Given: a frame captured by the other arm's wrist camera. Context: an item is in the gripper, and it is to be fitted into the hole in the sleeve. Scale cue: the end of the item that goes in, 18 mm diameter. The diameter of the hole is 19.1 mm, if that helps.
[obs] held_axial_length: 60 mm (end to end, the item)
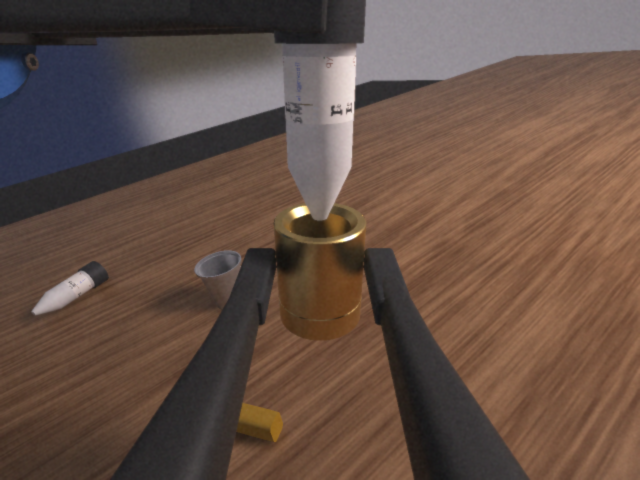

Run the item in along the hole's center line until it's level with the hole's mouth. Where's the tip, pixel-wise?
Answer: [319, 219]

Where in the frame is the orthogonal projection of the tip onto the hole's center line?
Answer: [319, 217]

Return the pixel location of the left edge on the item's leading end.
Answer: [312, 217]

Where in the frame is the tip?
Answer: [319, 217]

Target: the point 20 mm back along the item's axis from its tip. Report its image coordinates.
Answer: [319, 152]

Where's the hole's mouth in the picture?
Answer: [319, 219]

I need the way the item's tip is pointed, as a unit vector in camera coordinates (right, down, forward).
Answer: [0.00, 0.87, 0.49]

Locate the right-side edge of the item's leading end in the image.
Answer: [327, 217]

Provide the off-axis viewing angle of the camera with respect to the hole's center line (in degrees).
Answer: 64

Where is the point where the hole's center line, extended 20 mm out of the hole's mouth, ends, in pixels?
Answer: [319, 155]

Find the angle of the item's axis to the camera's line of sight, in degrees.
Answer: 64

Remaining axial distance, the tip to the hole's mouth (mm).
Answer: 0.9 mm

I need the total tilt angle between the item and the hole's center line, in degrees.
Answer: 0
